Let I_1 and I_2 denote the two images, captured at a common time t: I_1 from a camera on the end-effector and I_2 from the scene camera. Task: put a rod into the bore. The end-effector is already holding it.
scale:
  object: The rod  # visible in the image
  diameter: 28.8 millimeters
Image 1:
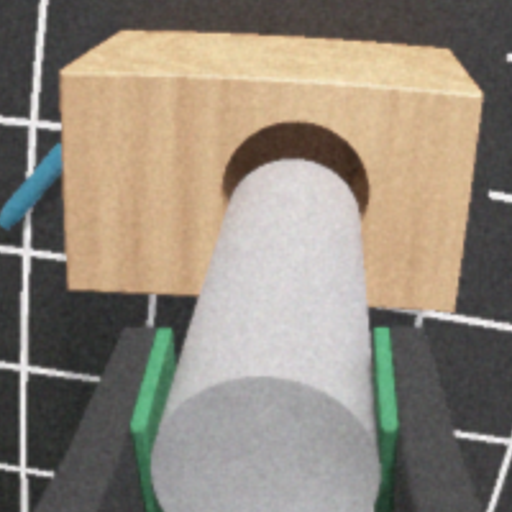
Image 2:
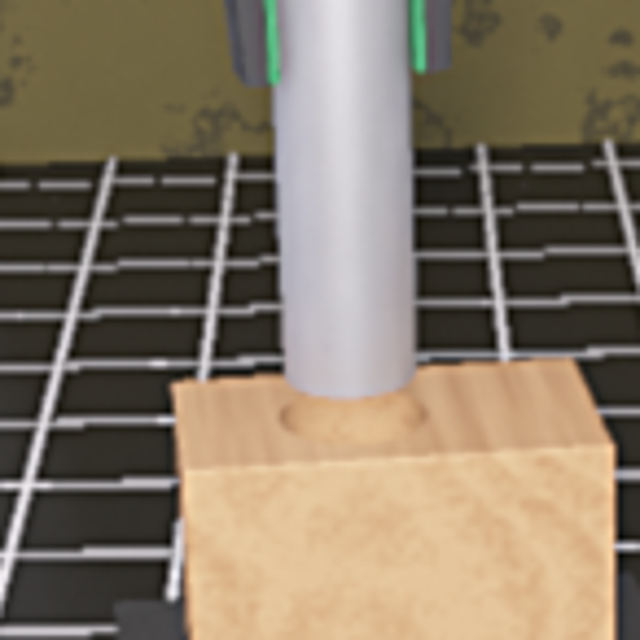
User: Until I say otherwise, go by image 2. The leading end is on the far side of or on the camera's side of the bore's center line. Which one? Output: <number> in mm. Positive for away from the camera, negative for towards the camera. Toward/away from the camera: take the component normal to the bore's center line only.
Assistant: +4.4

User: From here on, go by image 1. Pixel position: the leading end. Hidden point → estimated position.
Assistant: (292, 223)

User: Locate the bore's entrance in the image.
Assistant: (295, 192)

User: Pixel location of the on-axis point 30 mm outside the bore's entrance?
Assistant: (289, 239)

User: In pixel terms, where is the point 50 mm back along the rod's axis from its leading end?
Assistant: (281, 323)

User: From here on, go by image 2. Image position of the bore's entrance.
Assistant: (353, 415)

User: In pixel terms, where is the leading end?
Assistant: (349, 373)

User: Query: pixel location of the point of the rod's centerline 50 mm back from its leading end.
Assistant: (343, 160)

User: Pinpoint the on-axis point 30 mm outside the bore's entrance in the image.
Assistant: (349, 290)

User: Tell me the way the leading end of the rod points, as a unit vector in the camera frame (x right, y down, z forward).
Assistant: [0.09, 0.92, 0.38]

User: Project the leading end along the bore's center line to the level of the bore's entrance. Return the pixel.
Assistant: (351, 408)

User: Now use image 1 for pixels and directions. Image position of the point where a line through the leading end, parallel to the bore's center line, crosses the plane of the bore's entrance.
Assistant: (294, 211)
